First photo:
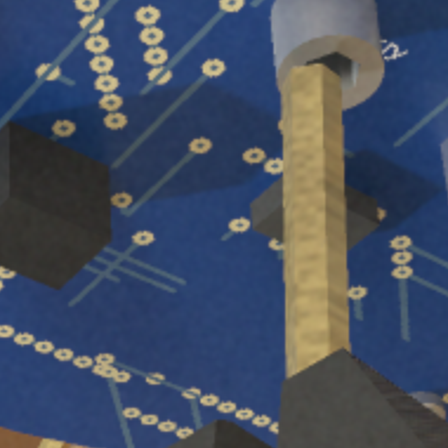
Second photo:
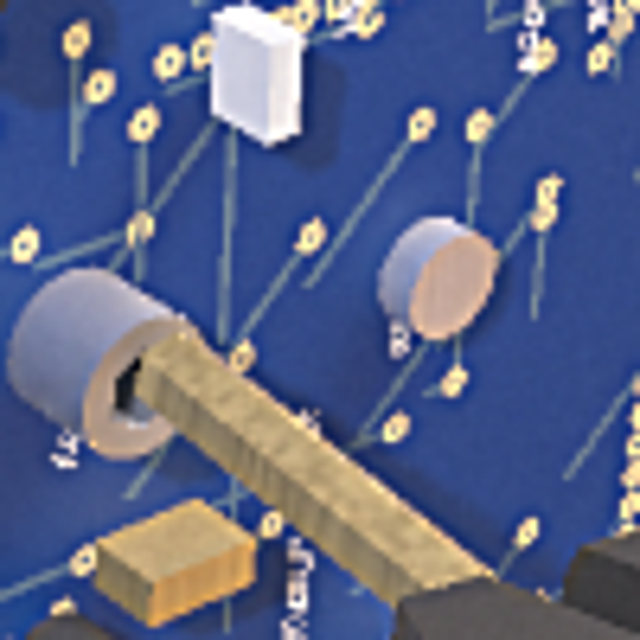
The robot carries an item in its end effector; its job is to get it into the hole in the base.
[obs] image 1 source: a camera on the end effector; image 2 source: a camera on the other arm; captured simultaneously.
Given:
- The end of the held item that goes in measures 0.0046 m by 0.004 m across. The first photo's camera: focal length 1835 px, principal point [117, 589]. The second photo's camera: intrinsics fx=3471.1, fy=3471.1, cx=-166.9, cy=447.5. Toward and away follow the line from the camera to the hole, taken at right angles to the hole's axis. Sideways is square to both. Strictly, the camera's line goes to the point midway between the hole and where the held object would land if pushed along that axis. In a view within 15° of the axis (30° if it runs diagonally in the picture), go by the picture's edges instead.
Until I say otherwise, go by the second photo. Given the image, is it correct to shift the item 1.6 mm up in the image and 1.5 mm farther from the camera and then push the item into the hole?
No. That move goes the wrong way. Swing the item's back end 4° up in the image and 4° farther from the camera, pivoting on its tip. Roll it 8° counterclockwise, as seen from its back end. Shift the item 1.6 mm down in the image and 1.5 mm farther from the camera. Then slide it straight in.
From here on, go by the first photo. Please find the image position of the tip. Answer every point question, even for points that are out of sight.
[311, 79]
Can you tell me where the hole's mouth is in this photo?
[330, 74]
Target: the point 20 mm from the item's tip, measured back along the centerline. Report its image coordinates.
[316, 301]
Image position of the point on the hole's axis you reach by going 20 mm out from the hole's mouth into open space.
[355, 278]
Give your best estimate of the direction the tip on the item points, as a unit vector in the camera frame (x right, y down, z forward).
[0.02, -0.91, 0.40]
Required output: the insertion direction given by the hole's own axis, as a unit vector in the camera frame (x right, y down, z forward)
[-0.03, -0.88, 0.48]
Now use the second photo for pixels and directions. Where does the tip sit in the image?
[166, 367]
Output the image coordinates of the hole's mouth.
[145, 388]
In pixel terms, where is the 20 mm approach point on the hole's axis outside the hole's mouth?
[402, 560]
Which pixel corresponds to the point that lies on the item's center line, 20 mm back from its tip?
[397, 554]
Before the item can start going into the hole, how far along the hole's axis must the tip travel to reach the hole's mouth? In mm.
1.7 mm
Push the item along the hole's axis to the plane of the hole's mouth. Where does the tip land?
[146, 353]
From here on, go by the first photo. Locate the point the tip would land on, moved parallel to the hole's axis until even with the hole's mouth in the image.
[309, 63]
